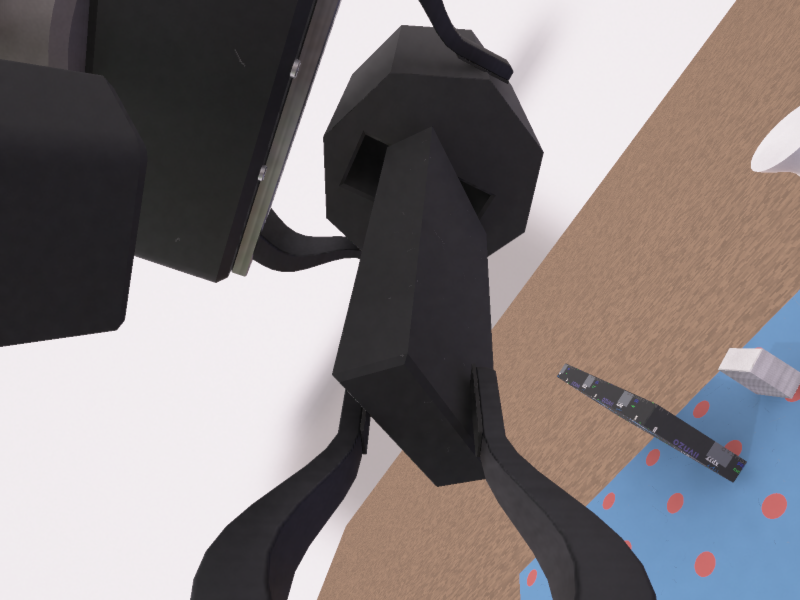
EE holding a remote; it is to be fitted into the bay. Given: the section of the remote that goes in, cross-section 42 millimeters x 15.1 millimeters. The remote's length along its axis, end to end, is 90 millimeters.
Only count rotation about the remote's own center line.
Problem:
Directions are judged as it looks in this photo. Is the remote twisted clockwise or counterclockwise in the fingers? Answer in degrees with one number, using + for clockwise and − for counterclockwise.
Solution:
-27
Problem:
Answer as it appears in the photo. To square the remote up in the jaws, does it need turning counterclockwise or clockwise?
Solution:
Clockwise
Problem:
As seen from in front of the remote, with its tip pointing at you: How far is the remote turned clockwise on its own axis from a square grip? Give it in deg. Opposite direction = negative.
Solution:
+27
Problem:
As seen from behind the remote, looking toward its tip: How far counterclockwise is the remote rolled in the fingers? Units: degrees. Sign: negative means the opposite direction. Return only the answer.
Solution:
+27
